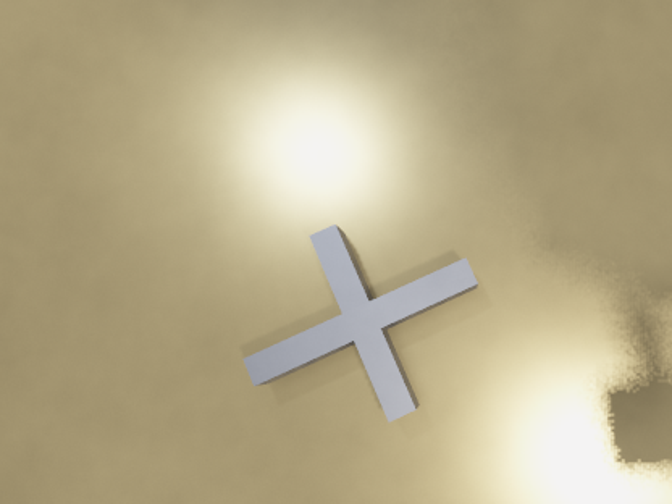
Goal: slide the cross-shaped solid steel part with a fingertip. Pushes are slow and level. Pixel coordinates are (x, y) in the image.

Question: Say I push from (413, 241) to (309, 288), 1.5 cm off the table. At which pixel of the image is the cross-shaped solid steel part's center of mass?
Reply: (365, 321)

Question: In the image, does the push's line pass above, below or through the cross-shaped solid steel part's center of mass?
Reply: Above it

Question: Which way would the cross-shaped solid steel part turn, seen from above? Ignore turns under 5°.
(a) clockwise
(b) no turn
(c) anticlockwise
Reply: c
